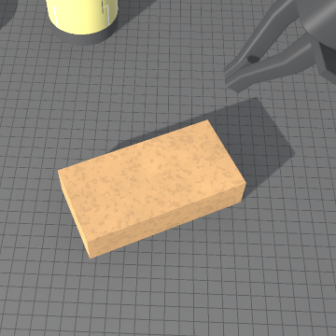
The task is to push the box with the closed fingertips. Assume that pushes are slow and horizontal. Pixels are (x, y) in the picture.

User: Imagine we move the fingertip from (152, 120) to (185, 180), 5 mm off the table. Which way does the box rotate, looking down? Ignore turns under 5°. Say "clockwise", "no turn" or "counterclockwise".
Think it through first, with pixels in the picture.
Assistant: In the picture, it goes mostly down.
The center of mass is at (151, 186). Projected to the push's height, it's at (150, 192).
The push's line passes right of the center of mass.
Pushing down, right of the center of mass, turns it clockwise.
Answer: clockwise
